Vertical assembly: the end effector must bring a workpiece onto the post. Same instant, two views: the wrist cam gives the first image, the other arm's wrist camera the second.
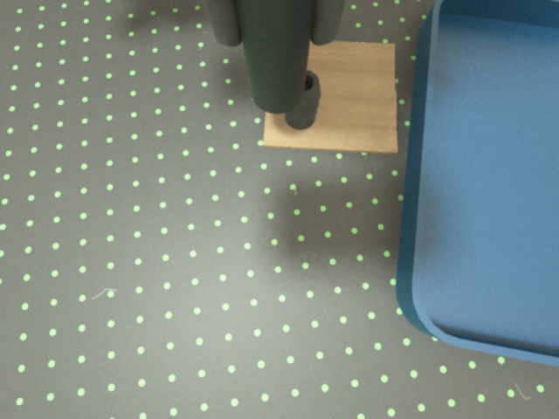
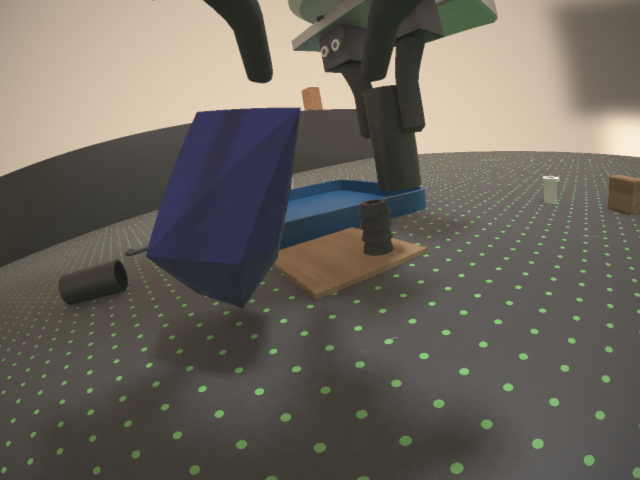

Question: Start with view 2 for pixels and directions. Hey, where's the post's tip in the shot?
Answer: (373, 201)
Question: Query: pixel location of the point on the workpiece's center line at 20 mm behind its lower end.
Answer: (392, 135)
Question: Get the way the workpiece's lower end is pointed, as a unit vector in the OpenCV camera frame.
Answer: [0.18, 0.94, 0.30]
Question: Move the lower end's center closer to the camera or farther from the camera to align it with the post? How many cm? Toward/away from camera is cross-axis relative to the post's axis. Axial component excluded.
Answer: 0.2 cm farther
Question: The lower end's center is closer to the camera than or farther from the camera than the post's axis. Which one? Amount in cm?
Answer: 0.2 cm closer
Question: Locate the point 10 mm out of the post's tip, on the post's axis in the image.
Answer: (369, 177)
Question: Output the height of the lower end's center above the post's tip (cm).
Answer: 0.5
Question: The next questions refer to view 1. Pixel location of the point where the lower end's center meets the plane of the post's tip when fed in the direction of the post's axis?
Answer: (277, 100)
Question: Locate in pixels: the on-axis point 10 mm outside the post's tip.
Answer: (306, 60)
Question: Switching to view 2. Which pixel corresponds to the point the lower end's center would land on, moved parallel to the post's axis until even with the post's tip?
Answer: (401, 199)
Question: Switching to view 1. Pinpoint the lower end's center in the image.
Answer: (277, 90)
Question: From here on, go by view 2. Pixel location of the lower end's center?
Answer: (400, 186)
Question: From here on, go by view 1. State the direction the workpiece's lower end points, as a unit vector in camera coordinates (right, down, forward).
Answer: [0.01, 0.24, 0.97]
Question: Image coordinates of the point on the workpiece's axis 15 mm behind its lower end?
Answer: (276, 53)
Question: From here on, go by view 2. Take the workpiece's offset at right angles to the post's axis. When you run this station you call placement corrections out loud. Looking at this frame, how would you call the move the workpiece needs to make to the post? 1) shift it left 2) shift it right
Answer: 1
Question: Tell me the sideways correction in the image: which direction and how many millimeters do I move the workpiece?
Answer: Left, 11 mm
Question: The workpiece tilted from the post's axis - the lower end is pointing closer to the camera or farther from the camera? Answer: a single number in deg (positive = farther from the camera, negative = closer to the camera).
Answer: 1
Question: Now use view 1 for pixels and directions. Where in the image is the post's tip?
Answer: (304, 82)
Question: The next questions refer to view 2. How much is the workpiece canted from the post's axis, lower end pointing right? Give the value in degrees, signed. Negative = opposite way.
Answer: 1
